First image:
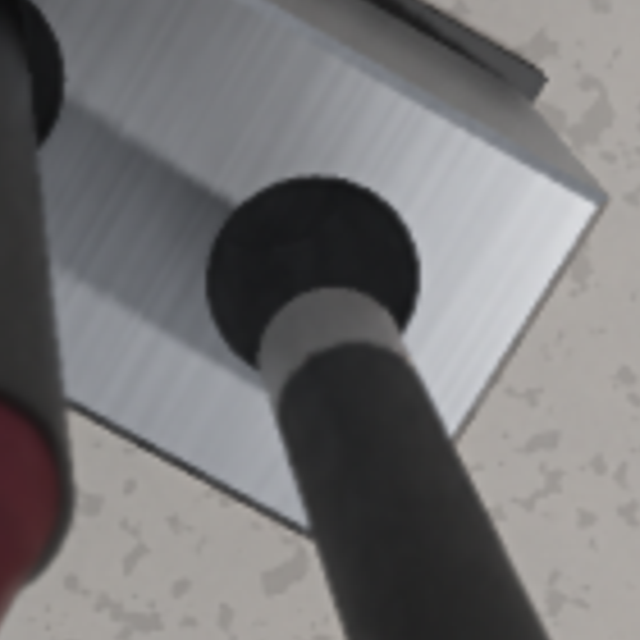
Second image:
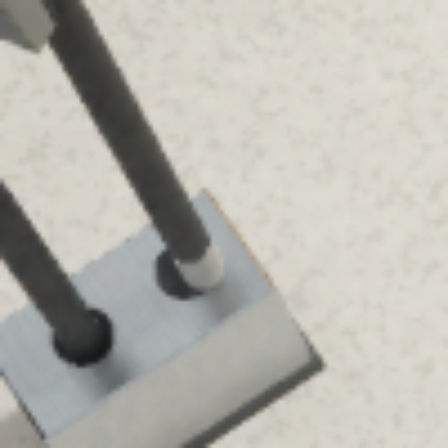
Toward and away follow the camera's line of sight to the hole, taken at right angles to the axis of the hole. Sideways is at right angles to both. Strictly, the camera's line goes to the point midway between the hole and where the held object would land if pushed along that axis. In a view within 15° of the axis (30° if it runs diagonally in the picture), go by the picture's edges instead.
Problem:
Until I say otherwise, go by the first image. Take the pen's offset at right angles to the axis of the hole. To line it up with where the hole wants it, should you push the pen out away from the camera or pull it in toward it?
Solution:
Pull in

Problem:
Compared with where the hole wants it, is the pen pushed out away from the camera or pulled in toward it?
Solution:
Pushed out
